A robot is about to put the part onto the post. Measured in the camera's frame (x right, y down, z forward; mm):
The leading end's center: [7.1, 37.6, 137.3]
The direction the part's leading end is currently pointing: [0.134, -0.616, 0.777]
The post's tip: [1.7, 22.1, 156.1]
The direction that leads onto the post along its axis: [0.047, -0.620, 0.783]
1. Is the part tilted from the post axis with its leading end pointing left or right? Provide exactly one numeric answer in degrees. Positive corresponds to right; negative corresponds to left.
+5.0

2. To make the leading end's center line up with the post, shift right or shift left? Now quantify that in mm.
left, 6.5 mm

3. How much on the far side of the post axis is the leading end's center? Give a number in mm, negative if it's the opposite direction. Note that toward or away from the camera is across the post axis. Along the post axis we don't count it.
+0.4
